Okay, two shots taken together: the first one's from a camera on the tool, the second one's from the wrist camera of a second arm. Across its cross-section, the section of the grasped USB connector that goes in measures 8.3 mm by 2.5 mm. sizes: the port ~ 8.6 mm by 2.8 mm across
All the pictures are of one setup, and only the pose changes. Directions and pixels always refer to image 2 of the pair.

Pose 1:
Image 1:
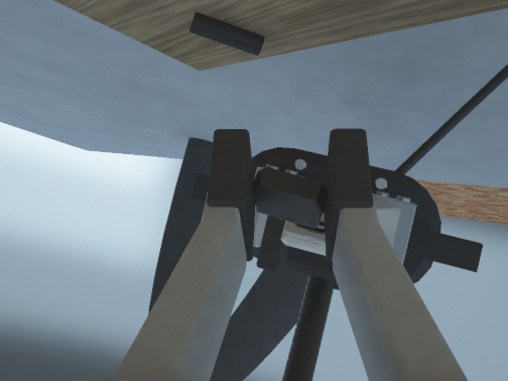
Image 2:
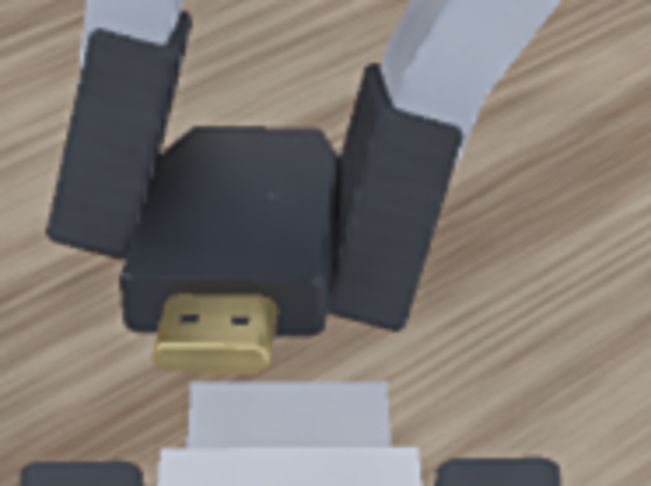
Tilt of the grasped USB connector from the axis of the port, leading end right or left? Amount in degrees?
5° left
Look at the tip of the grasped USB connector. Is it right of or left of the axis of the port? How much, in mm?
5.5 mm left
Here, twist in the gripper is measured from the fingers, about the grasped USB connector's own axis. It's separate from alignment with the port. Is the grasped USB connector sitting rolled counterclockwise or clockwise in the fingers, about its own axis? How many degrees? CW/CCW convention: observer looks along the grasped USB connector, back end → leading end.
16° clockwise
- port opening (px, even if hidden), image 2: [289, 421]
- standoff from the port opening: 6.6 mm

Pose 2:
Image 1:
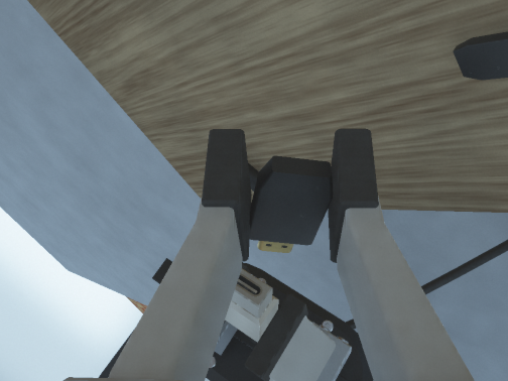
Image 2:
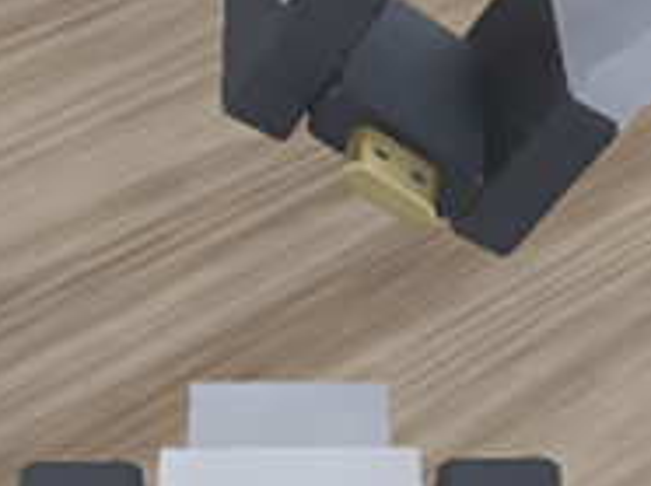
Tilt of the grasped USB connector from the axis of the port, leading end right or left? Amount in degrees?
7° left
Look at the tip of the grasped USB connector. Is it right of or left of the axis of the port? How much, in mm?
8.0 mm right
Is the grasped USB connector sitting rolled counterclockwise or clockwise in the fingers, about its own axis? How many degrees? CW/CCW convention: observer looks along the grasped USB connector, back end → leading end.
0°
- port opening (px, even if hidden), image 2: [289, 421]
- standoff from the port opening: 29.3 mm

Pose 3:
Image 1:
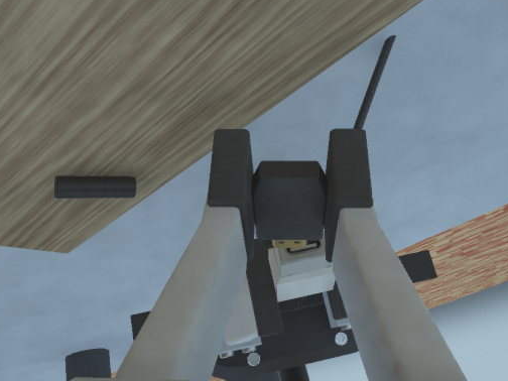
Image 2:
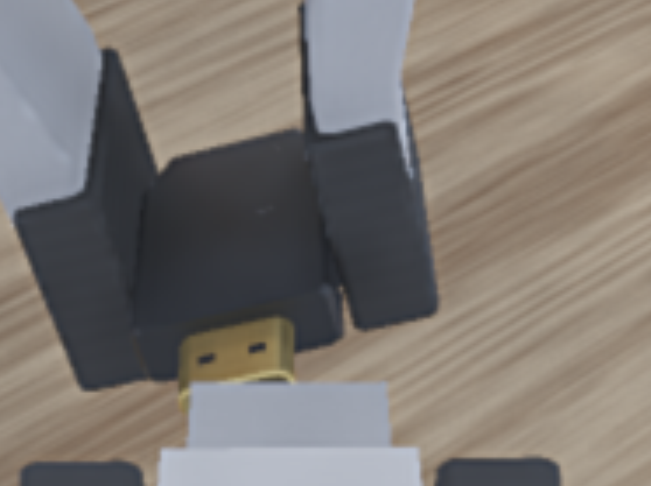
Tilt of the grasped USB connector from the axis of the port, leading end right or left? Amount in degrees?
1° right
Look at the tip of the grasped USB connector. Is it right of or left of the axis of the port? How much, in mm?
3.6 mm left
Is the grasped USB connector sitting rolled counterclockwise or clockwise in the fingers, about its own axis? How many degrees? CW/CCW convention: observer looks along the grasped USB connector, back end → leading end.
0°
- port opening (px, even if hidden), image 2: [289, 421]
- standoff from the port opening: 3.1 mm
